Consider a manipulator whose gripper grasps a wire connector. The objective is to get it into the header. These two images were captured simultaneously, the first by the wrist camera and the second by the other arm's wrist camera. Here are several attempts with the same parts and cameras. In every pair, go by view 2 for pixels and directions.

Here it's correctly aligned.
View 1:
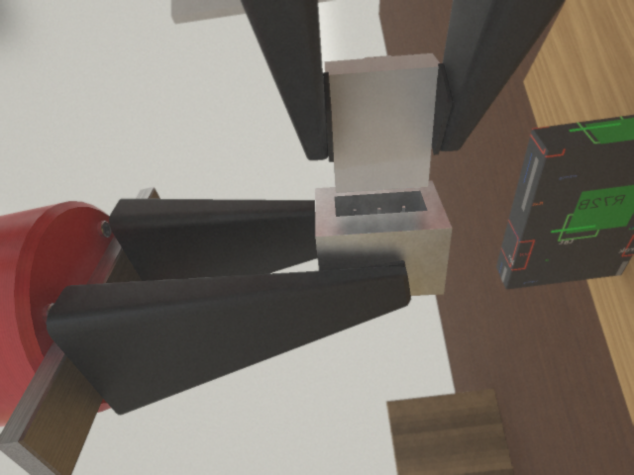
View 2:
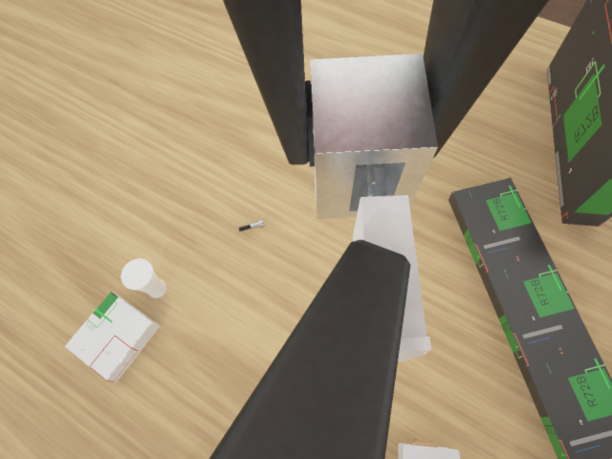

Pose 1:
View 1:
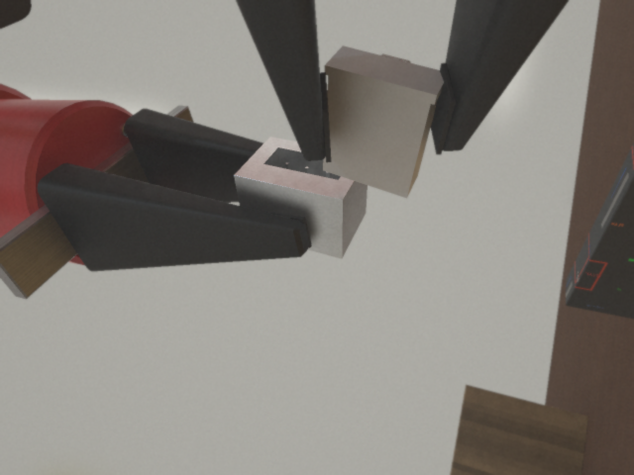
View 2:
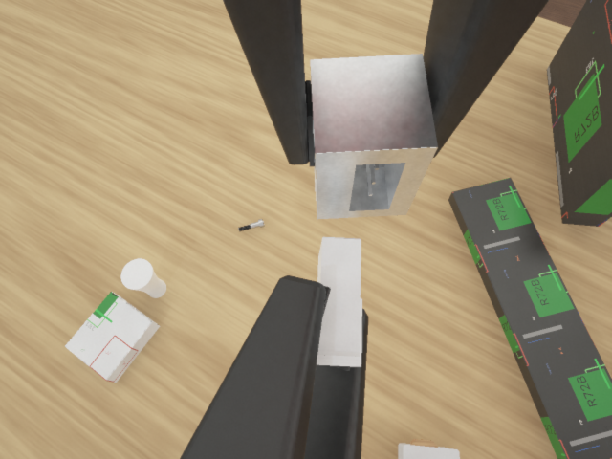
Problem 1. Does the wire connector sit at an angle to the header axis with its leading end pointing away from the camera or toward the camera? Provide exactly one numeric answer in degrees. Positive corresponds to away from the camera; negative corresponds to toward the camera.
-5.3
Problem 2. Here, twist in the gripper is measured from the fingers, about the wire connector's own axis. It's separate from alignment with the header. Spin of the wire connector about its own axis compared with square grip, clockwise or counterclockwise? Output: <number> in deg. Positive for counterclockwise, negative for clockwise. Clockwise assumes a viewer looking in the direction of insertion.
-26.4
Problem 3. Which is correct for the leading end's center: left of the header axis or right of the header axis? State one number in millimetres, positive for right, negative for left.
-9
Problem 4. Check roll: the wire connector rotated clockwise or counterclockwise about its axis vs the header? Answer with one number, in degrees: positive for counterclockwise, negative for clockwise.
-2.6
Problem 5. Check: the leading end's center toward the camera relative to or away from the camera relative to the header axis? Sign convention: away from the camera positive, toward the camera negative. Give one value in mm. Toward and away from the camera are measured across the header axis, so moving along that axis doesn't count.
+19
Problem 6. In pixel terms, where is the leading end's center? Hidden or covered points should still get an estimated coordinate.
(337, 247)
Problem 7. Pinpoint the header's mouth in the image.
(374, 189)
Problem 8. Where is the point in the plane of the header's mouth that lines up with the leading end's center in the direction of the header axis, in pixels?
(336, 226)

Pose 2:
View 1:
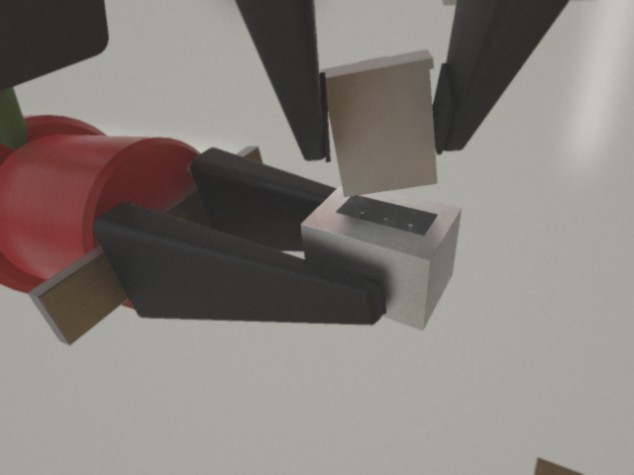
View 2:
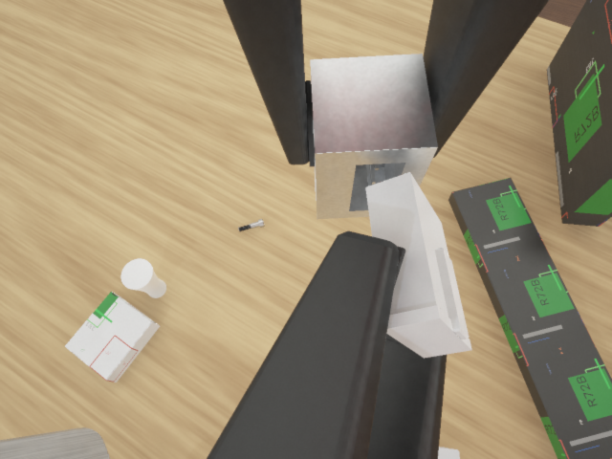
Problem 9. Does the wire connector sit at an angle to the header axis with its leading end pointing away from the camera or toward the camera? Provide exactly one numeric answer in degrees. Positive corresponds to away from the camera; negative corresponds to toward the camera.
+8.5
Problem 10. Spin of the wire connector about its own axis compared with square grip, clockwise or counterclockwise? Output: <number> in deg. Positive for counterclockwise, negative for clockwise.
-4.1
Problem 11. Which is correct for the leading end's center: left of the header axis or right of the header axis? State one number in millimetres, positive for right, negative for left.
+6
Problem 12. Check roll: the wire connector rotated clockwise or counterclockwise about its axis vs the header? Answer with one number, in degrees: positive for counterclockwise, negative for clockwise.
+27.3
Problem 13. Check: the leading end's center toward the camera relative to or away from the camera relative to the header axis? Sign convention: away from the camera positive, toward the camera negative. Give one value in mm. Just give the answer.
-1
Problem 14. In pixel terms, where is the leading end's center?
(406, 205)
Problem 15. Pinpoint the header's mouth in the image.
(374, 189)
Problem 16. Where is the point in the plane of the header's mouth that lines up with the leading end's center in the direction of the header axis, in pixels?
(403, 184)
